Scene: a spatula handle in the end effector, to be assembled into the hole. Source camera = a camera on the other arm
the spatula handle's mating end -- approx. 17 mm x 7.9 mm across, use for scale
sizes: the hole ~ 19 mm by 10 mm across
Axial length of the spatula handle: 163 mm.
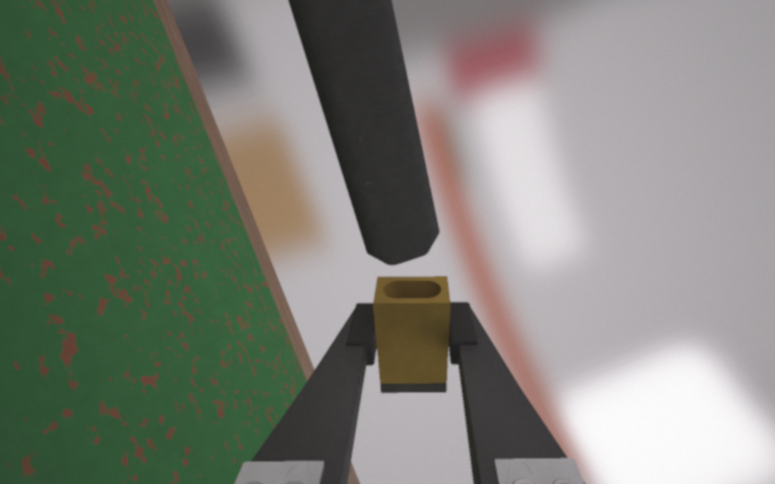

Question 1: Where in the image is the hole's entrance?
(412, 289)

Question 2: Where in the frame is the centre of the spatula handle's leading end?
(407, 256)

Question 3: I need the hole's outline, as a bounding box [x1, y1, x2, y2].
[383, 280, 441, 298]

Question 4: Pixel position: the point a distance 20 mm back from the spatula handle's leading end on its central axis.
(385, 170)

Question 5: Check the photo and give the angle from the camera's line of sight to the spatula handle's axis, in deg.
64

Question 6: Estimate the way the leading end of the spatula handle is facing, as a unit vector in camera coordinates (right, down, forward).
[0.21, 0.87, 0.46]

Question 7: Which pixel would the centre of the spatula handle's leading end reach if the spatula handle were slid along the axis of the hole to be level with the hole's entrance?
(409, 349)

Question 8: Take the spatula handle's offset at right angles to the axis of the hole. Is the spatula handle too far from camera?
No

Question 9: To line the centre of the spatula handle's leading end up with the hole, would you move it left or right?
right

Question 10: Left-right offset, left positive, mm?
1.1 mm

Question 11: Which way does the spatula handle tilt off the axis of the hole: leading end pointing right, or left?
right

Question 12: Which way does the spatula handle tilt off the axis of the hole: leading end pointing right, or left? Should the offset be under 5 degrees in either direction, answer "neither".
right

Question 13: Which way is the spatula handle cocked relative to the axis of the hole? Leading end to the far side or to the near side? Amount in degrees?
4 degrees to the near side

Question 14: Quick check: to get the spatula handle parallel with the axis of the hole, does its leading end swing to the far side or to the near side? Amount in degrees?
4 degrees to the far side

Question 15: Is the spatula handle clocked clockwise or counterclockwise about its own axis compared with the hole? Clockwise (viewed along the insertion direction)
counterclockwise

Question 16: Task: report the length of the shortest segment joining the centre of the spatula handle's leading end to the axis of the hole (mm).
27.1

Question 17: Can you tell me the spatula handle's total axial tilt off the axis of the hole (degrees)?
12
